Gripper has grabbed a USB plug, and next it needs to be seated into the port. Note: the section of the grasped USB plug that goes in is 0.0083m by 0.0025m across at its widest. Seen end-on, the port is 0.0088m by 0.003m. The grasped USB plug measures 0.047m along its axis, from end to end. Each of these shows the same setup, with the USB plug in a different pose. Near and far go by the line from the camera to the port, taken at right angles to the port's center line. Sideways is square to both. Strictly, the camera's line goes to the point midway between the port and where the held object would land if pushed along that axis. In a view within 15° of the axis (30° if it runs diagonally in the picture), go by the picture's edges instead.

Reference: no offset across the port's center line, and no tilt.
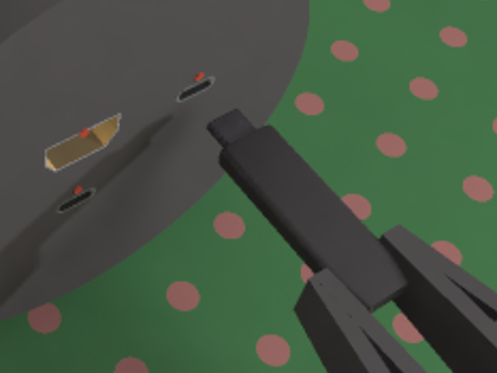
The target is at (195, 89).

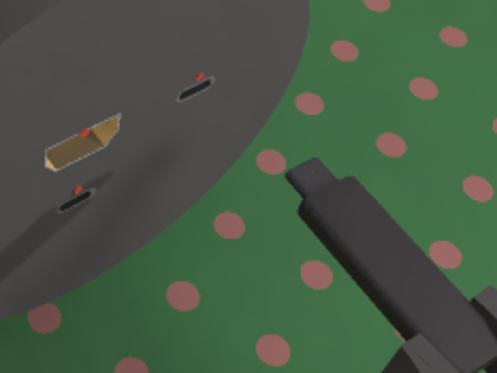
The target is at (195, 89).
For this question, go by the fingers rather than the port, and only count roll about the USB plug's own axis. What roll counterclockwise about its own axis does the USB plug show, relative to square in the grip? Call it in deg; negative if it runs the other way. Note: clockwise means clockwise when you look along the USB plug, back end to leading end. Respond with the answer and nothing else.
0.0

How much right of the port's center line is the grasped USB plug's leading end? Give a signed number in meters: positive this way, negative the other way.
+0.0050

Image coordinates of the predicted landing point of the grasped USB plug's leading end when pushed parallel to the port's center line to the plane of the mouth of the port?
(215, 74)

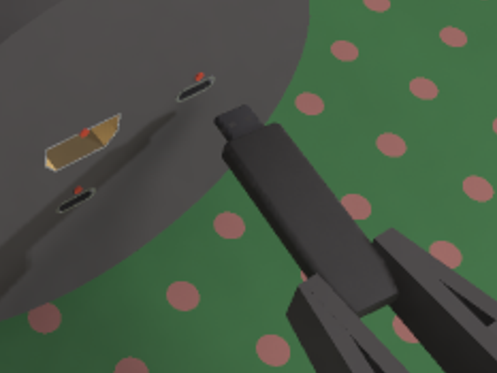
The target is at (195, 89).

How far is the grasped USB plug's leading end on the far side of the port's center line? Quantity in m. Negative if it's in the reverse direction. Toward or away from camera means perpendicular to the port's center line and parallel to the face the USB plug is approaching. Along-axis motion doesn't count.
-0.0001

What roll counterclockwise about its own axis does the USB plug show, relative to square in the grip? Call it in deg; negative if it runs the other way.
0.0

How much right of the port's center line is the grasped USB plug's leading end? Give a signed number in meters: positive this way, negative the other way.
+0.0020

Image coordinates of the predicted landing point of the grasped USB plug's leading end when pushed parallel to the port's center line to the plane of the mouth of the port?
(202, 82)

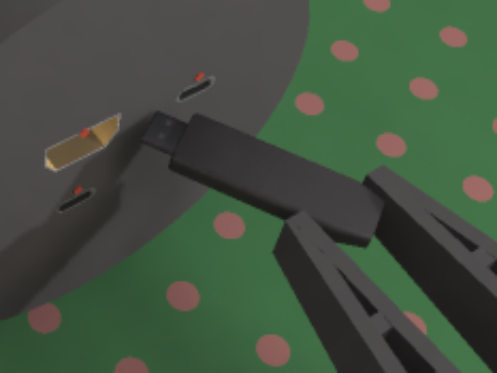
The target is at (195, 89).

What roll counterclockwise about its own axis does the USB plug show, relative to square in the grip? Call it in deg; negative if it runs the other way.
+1.0

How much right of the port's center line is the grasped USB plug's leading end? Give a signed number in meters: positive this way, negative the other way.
-0.0121

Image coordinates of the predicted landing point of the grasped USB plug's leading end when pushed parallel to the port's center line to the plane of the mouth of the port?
(142, 118)

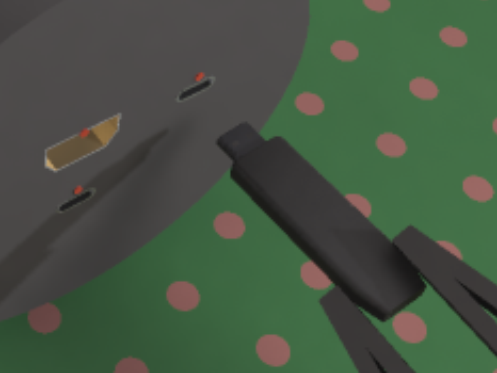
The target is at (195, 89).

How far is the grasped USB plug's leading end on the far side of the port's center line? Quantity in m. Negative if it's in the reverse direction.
+0.0039

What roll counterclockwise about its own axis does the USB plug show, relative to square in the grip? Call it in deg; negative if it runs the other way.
-29.1

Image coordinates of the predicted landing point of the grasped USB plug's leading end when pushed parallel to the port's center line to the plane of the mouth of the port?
(199, 96)

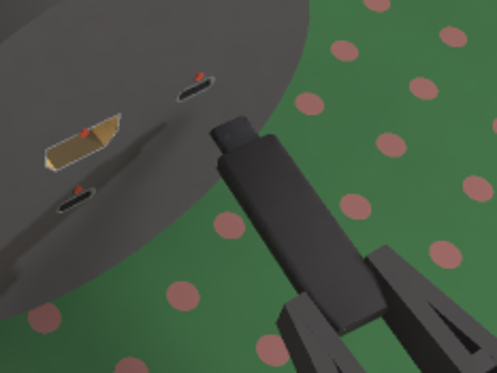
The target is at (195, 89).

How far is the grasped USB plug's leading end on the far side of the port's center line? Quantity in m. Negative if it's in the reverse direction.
+0.0013

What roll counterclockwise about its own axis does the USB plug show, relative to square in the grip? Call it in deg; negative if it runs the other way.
+0.1

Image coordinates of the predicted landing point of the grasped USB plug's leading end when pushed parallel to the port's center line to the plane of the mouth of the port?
(197, 91)

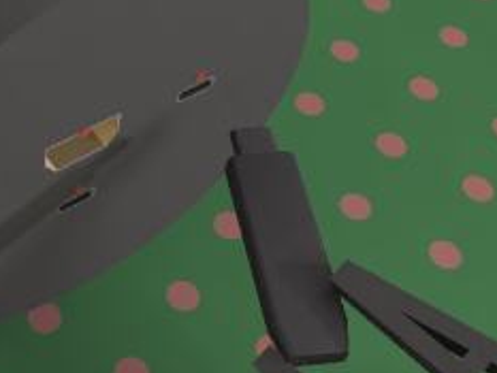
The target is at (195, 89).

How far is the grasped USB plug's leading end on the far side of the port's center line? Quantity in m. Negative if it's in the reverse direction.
-0.0045

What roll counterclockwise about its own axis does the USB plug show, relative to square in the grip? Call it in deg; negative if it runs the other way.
-30.7

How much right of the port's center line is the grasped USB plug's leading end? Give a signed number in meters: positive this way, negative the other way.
+0.0024

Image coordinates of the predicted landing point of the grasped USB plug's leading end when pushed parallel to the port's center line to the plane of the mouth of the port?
(198, 74)

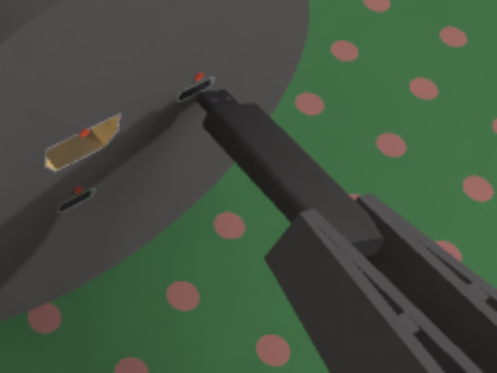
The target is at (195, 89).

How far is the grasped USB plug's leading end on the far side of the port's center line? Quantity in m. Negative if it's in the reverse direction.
+0.0011

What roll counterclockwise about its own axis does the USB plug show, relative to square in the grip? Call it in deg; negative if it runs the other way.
+4.9

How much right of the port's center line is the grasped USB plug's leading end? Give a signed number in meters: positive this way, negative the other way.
+0.0015

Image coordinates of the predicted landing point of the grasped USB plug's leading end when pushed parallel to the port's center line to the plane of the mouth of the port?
(202, 86)
